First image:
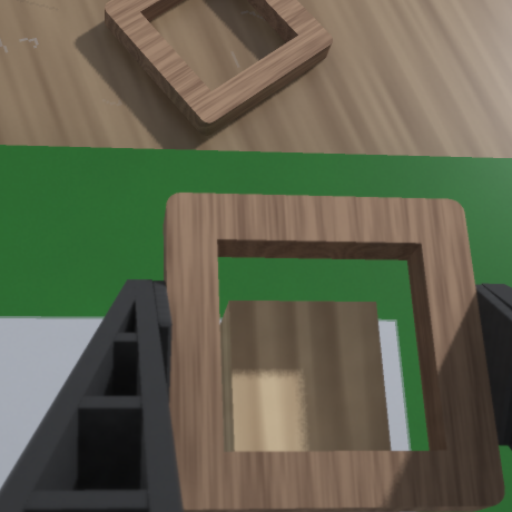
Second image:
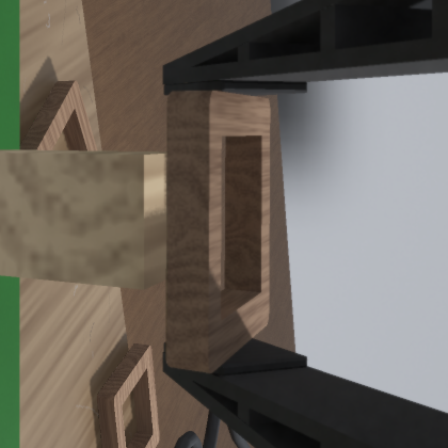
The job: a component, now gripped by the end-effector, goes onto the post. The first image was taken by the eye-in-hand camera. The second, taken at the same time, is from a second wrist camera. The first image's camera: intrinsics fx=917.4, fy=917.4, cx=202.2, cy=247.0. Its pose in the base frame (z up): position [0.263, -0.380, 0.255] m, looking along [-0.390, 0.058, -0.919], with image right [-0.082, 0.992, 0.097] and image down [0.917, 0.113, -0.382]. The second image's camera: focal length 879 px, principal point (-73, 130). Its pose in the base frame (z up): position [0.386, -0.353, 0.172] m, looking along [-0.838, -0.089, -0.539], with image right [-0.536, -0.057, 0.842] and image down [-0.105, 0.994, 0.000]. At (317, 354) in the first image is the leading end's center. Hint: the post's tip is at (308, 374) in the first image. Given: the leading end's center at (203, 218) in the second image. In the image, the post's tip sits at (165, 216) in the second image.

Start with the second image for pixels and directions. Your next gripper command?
It's lined up and straight, so slide it straight on.
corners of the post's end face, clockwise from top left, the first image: (229, 300), (376, 301), (391, 451), (234, 452)
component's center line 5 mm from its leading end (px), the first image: (325, 345)
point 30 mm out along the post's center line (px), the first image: (358, 310)
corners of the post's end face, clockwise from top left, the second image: (144, 154), (183, 152), (183, 271), (144, 289)
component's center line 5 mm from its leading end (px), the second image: (232, 220)
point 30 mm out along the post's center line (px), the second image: (343, 226)
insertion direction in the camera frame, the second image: [-0.84, 0.00, 0.54]
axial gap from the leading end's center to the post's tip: 0.68 cm
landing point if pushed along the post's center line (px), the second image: (166, 216)
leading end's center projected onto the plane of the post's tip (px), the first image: (308, 367)
